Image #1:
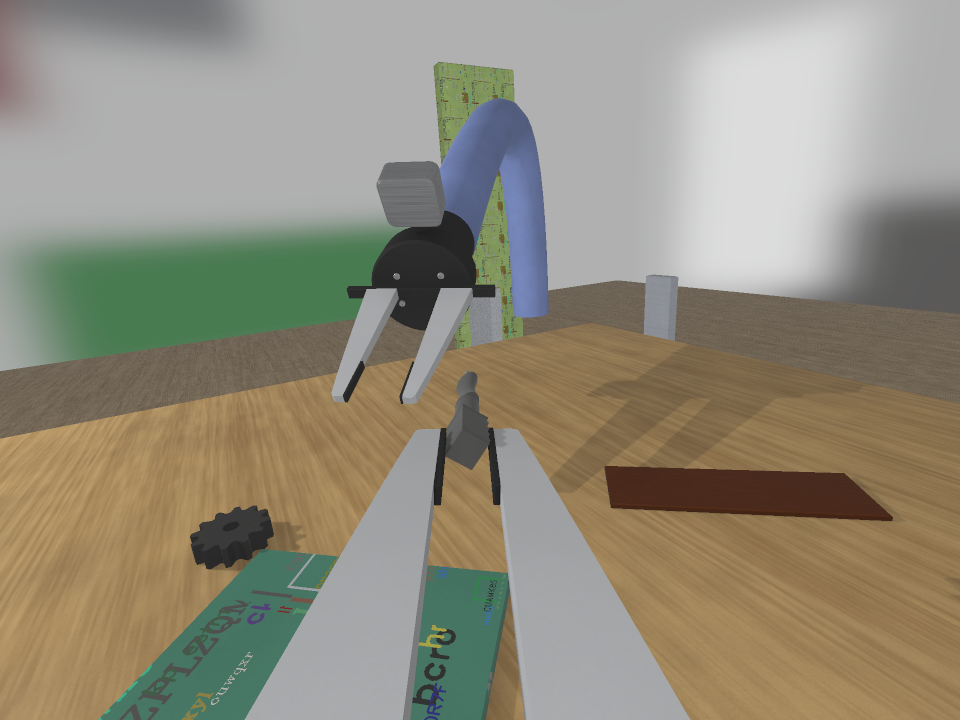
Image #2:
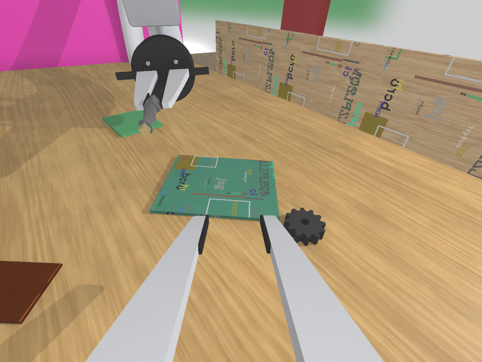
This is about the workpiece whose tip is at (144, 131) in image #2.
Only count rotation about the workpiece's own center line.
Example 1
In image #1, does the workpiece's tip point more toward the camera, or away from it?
Away

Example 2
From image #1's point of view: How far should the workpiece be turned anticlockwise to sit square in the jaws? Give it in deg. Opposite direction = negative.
+31

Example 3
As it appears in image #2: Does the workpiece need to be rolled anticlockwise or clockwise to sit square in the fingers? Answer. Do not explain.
Clockwise
